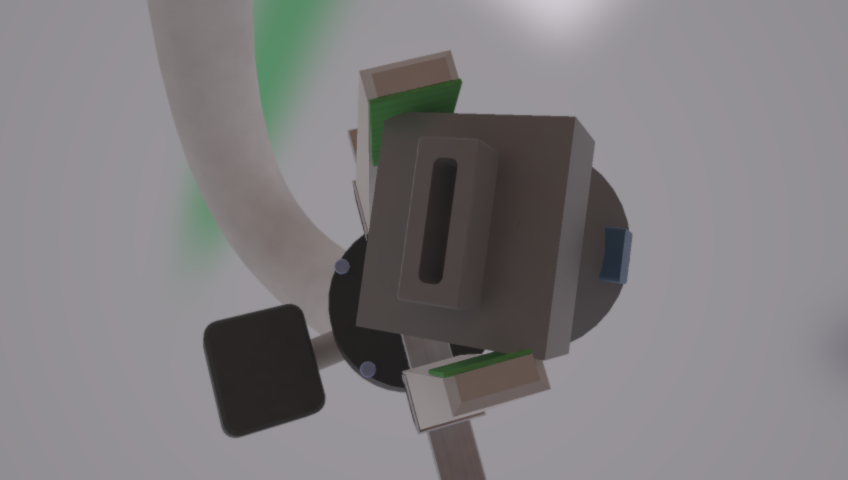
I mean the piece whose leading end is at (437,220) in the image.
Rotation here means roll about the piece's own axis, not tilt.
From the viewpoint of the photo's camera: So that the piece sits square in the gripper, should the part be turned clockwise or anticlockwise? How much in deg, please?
24° anticlockwise

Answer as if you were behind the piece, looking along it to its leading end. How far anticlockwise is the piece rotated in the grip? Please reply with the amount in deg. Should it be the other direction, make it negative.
24
